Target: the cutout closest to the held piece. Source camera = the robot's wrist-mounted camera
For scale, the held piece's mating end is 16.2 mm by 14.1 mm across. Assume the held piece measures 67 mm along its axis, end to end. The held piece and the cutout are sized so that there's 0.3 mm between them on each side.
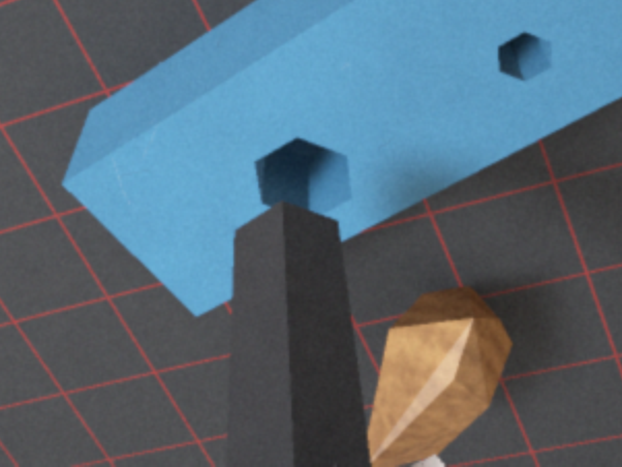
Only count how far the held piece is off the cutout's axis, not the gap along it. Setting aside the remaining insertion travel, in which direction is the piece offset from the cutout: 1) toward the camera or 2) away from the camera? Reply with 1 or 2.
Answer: 1
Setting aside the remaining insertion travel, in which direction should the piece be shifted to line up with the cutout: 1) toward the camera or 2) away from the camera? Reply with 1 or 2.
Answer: 2
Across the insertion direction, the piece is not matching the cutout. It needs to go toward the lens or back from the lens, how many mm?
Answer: Back from the lens, 5.4 mm.
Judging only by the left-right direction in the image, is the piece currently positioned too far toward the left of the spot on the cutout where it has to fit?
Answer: Yes
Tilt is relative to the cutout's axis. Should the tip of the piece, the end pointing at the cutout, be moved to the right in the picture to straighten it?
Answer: Yes
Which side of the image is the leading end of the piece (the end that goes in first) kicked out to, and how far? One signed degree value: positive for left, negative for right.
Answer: 3.0°
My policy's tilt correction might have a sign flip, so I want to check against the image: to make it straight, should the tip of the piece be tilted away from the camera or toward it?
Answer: The tip should be tilted toward the camera.
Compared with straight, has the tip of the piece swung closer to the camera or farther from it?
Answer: farther
